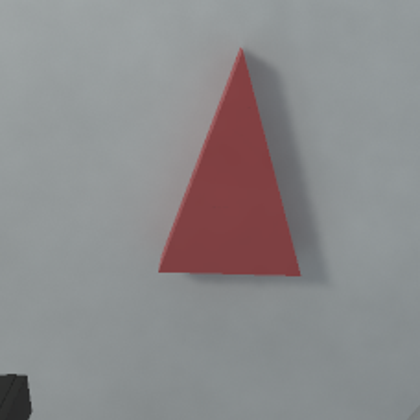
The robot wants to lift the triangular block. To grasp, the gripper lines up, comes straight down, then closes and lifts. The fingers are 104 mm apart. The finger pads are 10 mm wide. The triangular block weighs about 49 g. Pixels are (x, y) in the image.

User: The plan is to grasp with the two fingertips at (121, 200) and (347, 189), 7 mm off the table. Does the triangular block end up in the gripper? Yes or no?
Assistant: Yes
